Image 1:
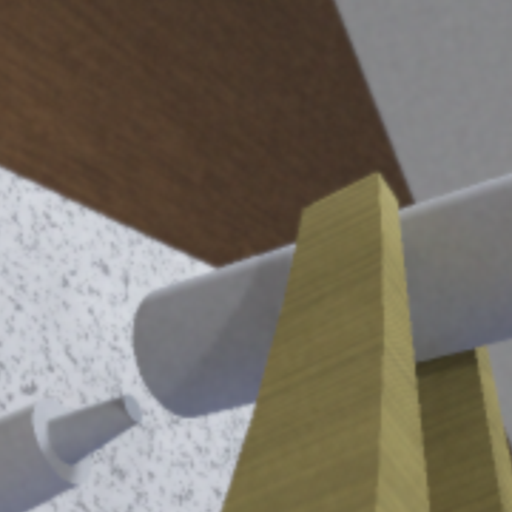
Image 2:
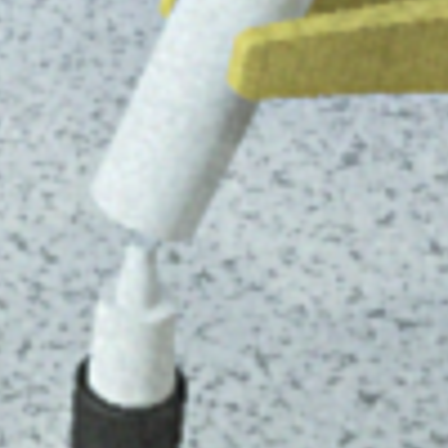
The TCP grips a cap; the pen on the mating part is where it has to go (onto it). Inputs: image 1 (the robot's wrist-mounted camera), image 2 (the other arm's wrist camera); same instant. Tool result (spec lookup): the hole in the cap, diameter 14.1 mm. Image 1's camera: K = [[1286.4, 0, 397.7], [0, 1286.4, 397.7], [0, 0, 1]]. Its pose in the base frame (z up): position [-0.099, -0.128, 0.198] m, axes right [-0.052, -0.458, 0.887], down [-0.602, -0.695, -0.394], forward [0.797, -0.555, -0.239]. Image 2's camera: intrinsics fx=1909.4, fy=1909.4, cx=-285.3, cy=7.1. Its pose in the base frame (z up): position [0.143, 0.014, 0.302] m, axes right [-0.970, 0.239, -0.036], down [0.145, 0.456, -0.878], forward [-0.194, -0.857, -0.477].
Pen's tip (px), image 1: (133, 408)
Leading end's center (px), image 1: (178, 352)
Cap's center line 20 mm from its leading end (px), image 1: (309, 315)
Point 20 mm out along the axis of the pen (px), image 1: (273, 342)
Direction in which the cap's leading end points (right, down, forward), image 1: [-0.84, 0.20, 0.51]
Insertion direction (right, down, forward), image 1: [-0.89, 0.39, 0.24]
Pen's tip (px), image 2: (142, 242)
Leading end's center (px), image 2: (143, 209)
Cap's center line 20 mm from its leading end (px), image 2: (198, 95)
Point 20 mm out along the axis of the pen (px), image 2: (152, 130)
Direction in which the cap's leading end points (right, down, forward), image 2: [-0.30, 0.86, 0.42]
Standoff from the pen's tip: 8.4 mm
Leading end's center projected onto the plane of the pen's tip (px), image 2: (139, 256)
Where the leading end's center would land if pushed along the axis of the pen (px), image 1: (120, 380)
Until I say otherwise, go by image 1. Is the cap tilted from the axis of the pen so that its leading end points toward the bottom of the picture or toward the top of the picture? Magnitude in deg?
7° up
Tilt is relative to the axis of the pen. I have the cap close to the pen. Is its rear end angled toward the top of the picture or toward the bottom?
Bottom
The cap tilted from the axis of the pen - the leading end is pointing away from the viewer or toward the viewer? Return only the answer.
Away
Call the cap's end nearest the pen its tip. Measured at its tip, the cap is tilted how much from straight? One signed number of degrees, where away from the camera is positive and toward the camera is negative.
+18°
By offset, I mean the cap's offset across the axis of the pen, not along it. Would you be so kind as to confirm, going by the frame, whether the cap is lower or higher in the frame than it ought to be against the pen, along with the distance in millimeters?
Higher, 3.7 mm
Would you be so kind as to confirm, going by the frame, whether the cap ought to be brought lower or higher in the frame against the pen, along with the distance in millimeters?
Lower, 3.7 mm
